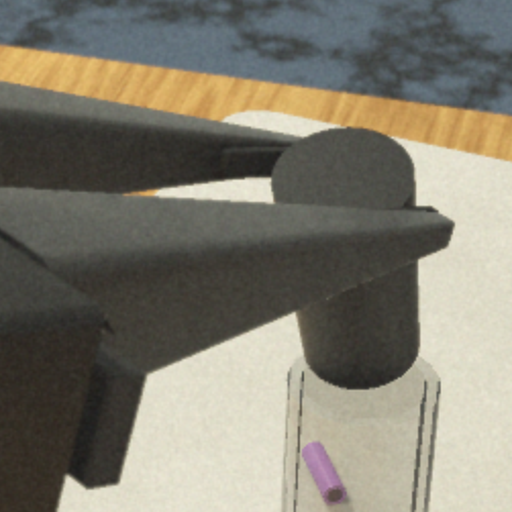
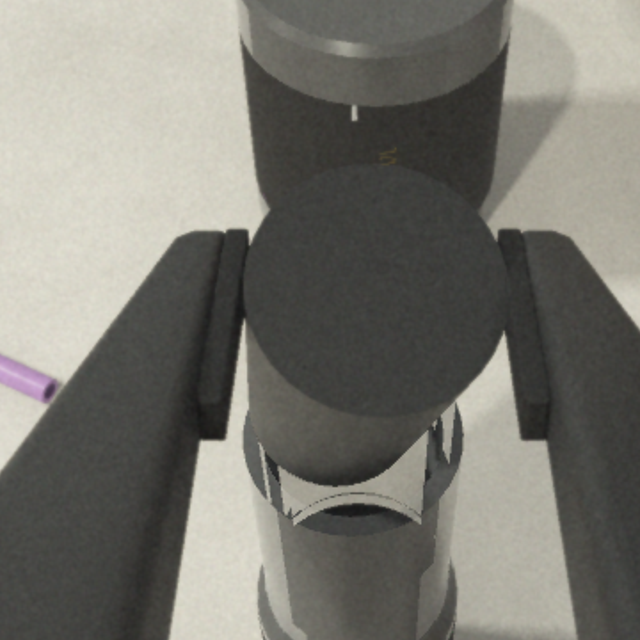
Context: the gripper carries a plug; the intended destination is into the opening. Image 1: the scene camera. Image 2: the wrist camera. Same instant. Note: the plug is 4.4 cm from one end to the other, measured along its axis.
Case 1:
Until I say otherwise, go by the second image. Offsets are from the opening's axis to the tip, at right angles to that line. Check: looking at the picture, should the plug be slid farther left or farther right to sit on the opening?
Farther right
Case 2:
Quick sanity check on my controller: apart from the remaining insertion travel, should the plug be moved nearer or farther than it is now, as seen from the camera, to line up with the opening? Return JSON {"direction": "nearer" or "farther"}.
{"direction": "nearer"}
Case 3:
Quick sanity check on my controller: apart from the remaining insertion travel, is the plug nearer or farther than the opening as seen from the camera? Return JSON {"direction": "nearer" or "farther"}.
{"direction": "farther"}
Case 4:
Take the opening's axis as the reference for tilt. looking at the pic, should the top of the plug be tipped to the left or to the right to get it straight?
left
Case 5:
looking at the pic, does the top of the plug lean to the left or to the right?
right
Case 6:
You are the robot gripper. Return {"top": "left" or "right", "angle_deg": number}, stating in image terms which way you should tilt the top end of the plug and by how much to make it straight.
{"top": "left", "angle_deg": 6.0}
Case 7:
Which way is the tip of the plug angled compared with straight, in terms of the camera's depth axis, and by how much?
Away from the camera, 17.5°
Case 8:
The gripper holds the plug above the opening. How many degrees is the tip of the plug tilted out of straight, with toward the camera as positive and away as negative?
-17.5°
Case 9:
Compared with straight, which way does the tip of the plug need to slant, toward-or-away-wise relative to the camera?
Toward the camera
